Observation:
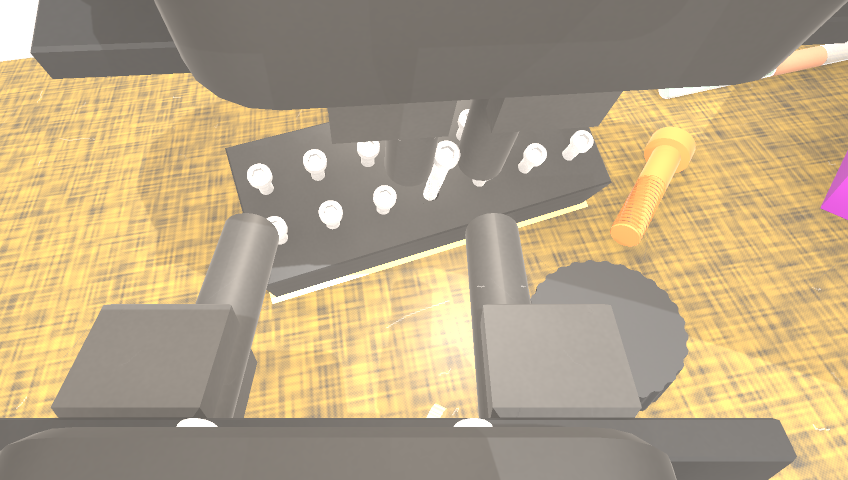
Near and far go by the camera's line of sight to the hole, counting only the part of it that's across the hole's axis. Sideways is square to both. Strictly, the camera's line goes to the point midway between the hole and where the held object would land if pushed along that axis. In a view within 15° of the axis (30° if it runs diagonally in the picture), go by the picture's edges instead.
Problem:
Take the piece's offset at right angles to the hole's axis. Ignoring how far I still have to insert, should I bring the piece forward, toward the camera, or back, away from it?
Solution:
I should bring it back.
